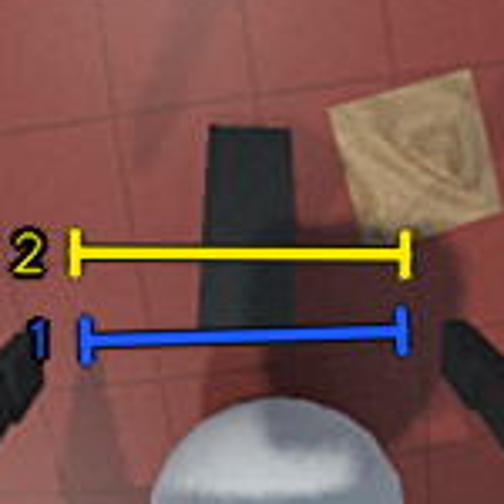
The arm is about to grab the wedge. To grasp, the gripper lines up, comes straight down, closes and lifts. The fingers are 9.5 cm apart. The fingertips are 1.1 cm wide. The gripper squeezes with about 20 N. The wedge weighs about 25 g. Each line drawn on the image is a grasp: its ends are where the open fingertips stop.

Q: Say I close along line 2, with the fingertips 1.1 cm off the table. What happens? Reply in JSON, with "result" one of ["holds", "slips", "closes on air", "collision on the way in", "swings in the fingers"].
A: {"result": "holds"}
